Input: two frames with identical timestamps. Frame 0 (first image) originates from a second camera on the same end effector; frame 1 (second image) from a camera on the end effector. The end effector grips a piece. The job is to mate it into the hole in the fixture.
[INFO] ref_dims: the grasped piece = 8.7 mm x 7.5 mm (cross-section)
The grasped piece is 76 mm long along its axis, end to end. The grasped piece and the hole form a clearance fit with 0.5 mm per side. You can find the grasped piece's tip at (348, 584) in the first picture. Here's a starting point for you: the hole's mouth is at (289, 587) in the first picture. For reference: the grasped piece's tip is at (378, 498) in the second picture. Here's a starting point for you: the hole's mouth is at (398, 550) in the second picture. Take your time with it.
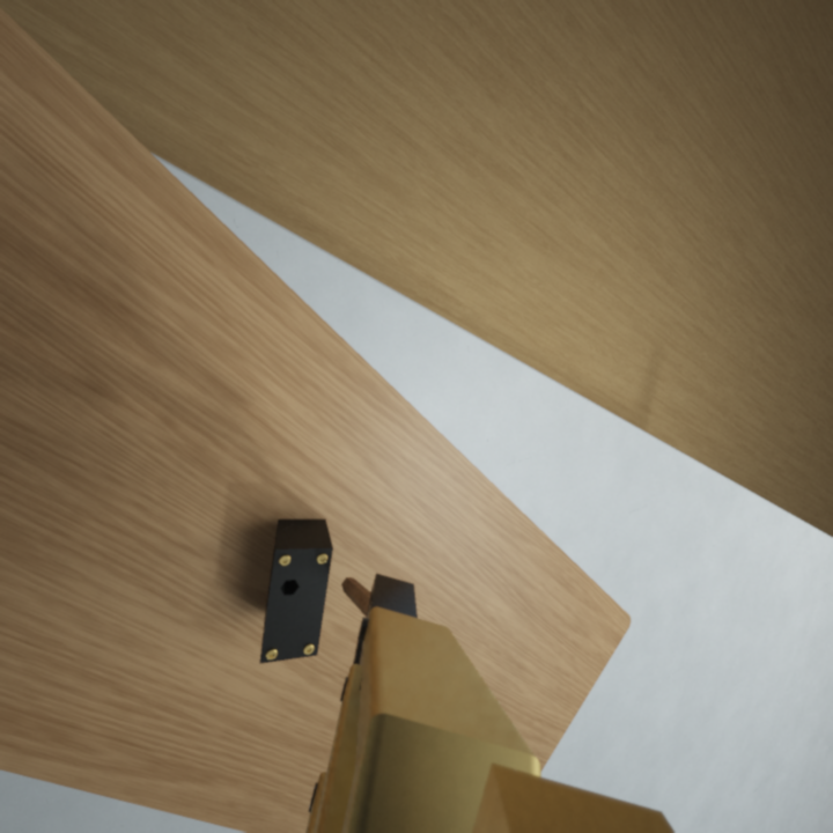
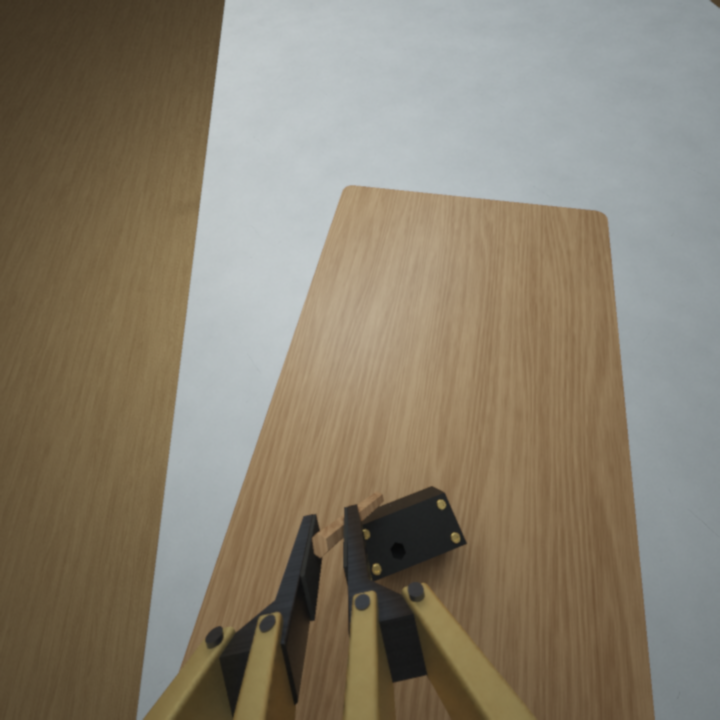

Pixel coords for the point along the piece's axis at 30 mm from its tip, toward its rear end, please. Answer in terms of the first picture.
(363, 599)
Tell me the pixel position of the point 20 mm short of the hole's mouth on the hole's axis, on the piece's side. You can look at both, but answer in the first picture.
(289, 613)
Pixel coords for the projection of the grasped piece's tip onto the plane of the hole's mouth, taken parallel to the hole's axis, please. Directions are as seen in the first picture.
(347, 582)
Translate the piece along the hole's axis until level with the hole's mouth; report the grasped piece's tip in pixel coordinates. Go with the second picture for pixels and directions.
(377, 497)
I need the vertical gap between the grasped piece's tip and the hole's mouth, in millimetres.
2.6 mm
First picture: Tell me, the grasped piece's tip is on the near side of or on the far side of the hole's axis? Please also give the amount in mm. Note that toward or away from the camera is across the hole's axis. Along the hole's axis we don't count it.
far side, 7.4 mm
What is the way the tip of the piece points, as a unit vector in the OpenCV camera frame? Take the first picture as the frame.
[-0.40, 0.26, 0.88]
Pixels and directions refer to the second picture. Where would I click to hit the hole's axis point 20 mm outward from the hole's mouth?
(401, 563)
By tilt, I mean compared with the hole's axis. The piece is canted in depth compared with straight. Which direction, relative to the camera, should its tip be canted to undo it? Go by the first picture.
Toward the camera
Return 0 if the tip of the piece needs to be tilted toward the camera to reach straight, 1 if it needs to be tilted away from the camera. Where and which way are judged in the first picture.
0
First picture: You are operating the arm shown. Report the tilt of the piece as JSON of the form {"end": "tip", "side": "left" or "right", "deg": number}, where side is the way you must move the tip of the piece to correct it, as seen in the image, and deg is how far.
{"end": "tip", "side": "right", "deg": 7}
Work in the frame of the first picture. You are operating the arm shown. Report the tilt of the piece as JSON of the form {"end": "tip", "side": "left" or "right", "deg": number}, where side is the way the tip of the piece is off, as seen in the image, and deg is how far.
{"end": "tip", "side": "left", "deg": 7}
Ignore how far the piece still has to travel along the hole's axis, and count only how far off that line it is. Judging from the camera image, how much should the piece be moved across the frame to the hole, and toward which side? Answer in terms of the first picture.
30.9 mm toward the left
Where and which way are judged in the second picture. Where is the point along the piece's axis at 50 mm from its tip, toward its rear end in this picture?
(346, 523)
